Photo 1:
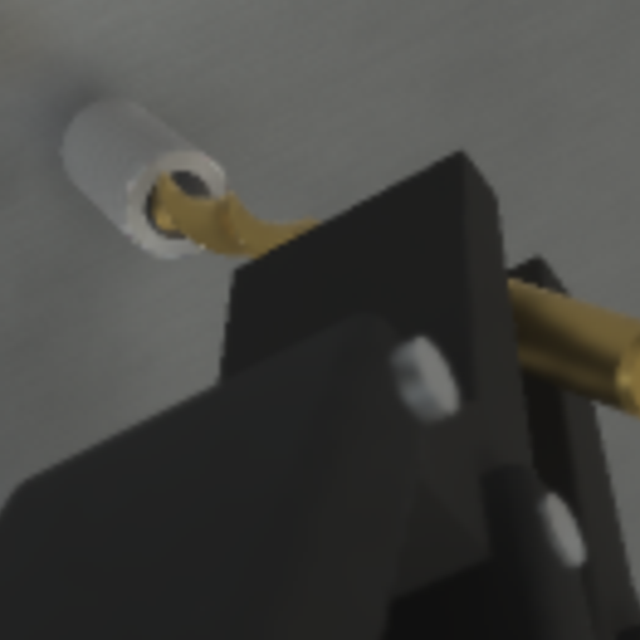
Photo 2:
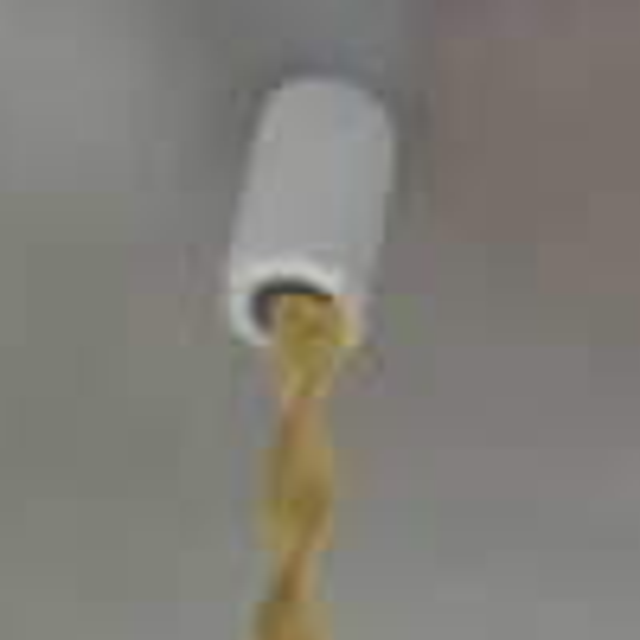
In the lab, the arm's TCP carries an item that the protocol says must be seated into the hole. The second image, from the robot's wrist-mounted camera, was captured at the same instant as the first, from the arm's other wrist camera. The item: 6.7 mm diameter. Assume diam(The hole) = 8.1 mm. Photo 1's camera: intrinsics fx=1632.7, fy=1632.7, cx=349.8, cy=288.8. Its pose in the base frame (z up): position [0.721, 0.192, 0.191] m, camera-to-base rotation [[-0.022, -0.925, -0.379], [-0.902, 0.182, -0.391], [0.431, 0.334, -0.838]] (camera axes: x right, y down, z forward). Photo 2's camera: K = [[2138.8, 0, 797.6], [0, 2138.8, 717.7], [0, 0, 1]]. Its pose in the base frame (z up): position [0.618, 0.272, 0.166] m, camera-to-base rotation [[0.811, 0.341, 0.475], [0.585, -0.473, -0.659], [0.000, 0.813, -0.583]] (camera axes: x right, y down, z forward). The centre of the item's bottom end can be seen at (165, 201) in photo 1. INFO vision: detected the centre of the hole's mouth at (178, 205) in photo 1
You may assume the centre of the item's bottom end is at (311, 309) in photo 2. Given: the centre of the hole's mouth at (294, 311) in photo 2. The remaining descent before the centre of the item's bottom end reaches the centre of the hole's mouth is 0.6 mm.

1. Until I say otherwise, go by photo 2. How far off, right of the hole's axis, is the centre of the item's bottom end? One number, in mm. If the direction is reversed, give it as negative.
1
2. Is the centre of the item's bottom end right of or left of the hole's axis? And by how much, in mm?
Right, 1 mm
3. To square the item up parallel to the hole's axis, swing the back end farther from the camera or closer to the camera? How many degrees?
Closer, 8°
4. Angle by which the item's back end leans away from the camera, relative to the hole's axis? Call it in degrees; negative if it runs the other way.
8
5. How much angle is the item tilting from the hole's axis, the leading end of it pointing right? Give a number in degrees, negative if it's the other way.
-5
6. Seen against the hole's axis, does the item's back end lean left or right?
Right
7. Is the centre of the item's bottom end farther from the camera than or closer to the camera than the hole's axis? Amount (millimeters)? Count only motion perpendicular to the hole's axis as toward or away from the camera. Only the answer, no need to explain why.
Closer, 1 mm
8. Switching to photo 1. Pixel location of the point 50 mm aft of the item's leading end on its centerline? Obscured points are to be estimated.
(406, 286)
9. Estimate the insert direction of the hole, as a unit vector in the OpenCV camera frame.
[-0.43, -0.33, 0.84]
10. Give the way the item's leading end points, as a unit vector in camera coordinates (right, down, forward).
[-0.51, -0.19, 0.84]
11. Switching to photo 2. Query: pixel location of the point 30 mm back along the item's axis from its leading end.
(292, 601)
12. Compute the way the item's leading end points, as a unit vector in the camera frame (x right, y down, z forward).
[-0.05, -0.89, 0.45]
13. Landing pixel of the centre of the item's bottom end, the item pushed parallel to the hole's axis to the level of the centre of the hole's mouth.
(312, 304)
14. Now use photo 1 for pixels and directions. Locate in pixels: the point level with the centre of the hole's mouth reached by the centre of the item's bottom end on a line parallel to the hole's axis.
(163, 199)
